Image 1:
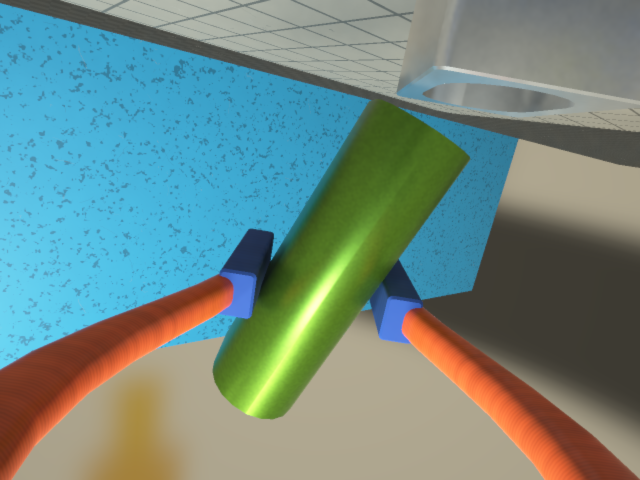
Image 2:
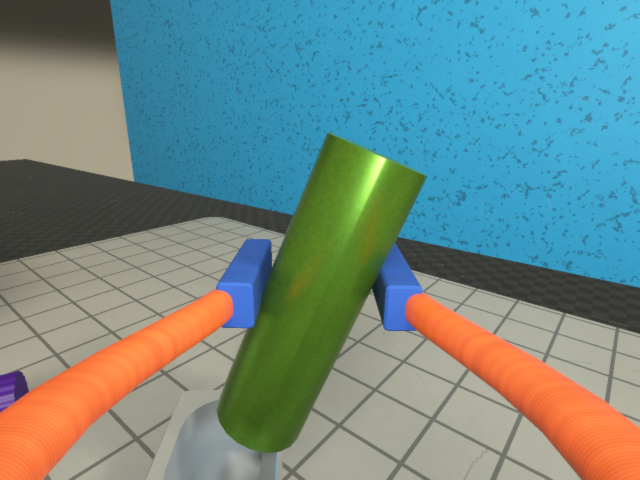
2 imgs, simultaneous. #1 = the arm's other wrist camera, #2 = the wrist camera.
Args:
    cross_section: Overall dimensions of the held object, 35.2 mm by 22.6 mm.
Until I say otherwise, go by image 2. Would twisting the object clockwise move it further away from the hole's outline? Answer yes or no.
Yes
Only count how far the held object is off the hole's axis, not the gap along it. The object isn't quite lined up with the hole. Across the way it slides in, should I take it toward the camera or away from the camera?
toward
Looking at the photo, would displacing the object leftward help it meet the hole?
Yes
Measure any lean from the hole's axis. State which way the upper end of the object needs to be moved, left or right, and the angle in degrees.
Left, 21 degrees
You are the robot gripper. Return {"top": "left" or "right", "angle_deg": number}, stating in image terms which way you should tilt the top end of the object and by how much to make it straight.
{"top": "left", "angle_deg": 21}
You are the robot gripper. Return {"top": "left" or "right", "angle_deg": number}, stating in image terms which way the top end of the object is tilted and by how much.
{"top": "right", "angle_deg": 21}
